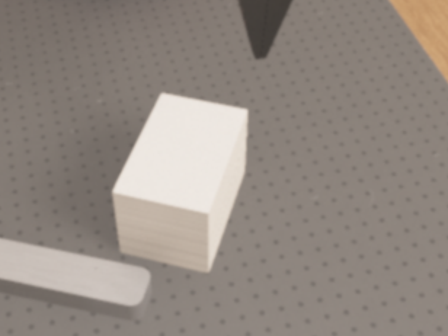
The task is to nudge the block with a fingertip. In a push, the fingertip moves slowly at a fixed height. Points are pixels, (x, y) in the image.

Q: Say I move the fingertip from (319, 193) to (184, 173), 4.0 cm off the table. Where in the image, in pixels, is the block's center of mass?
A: (184, 180)

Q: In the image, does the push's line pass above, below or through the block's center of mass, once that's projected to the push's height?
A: Below it

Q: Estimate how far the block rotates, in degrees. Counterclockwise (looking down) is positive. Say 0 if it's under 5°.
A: -21
